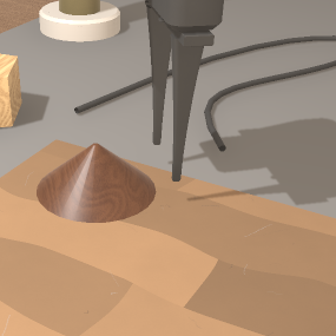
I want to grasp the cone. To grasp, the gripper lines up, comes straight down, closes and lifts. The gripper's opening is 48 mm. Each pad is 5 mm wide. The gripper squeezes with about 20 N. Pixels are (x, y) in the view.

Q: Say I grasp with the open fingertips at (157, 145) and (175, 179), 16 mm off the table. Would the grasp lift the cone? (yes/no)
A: no
